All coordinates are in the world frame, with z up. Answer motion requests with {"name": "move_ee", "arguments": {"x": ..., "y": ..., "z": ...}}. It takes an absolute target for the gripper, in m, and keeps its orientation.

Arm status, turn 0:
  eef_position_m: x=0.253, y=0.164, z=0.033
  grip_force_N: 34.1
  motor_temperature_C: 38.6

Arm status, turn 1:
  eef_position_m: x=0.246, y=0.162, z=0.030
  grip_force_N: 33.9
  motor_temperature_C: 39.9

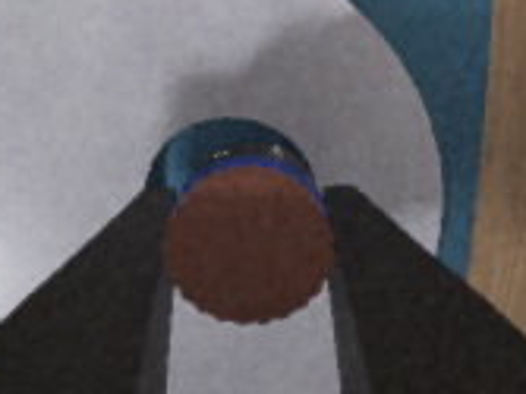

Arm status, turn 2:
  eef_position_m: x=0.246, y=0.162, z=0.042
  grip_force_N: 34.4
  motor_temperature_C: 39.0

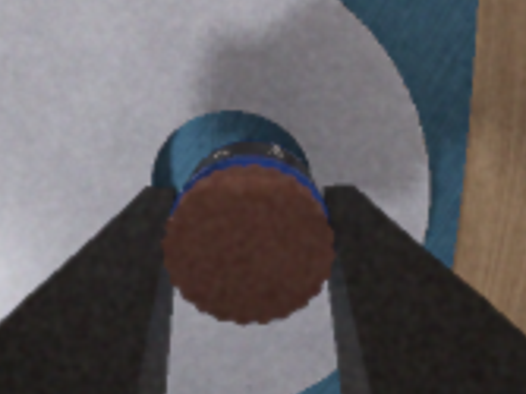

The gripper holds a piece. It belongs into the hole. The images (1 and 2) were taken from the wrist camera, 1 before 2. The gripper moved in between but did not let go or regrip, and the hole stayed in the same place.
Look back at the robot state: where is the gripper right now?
x=0.246, y=0.162, z=0.042
